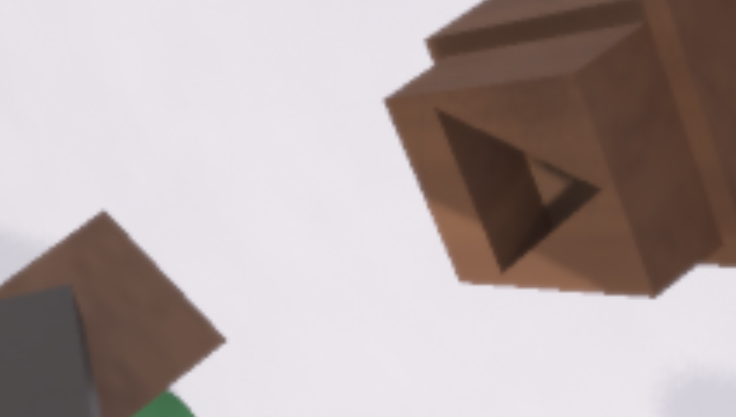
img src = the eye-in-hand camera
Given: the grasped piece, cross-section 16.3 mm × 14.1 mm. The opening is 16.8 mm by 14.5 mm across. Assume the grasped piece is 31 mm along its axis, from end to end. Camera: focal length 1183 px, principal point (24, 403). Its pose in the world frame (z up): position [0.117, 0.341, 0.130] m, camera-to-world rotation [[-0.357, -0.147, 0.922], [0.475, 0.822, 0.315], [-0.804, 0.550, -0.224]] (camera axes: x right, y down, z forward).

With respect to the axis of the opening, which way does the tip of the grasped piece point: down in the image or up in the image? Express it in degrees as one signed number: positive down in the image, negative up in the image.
-3.1

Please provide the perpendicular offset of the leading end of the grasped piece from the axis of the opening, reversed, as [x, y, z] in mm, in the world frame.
[-17.4, 4.2, 0.0]

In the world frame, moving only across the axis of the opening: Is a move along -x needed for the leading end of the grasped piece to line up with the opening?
Yes

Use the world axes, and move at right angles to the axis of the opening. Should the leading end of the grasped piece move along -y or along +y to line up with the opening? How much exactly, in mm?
+y, 4 mm

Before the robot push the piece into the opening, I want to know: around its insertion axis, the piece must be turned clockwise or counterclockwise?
Counterclockwise

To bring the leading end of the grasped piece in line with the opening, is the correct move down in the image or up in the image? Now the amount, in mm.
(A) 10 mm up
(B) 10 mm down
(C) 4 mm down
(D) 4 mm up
B

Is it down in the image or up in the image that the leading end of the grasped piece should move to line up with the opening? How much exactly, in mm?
Down, 10 mm

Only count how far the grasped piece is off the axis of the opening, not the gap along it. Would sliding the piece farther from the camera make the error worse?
Yes

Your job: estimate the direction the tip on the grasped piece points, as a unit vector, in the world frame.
[0.06, -0.03, -1.00]

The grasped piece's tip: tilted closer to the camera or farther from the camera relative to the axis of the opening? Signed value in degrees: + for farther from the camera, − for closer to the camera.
2.5
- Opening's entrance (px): (509, 191)
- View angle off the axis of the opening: 53.5°
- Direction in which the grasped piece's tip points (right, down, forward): [0.76, -0.59, 0.27]
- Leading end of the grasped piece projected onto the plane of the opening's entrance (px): (361, 156)
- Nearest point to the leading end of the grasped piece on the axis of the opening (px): (280, 355)
